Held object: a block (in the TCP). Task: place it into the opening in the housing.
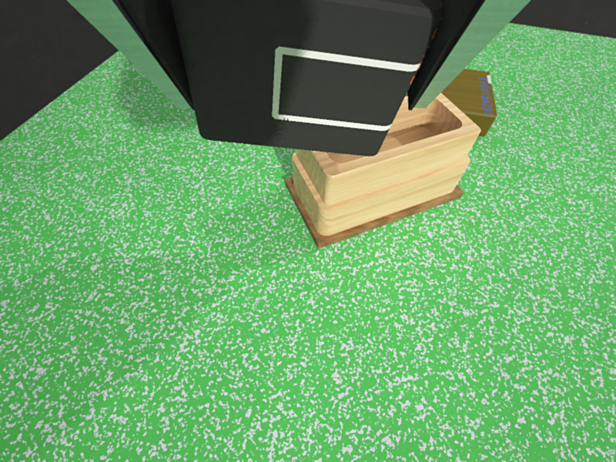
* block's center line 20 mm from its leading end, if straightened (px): [289, 54]
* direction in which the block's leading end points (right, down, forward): [-0.14, 0.47, 0.87]
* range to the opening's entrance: 11.7 cm
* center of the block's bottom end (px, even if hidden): [292, 127]
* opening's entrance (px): [389, 127]

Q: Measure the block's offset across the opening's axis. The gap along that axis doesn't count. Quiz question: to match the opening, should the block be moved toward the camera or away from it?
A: Away from it

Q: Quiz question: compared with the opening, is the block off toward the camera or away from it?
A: Toward it

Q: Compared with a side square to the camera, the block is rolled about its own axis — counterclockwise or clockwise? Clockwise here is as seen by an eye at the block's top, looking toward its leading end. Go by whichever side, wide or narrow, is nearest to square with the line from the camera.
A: counterclockwise

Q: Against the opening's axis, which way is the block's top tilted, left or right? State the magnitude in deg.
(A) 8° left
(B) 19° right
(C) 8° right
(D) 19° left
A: C

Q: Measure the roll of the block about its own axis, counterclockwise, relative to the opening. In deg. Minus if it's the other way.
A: -23

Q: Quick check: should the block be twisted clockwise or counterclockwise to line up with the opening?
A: counterclockwise
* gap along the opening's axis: 11.5 mm
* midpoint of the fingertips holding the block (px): [302, 83]
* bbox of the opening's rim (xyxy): [310, 95, 467, 165]

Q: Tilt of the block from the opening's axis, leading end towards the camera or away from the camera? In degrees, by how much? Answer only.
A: 4° away

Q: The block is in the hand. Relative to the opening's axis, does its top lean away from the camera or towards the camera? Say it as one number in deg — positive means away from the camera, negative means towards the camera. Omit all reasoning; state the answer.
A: -4

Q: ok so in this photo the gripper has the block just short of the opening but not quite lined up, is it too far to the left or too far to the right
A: too far to the left

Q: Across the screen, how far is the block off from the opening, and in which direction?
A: 29.5 mm to the left
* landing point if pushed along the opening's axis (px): [293, 157]
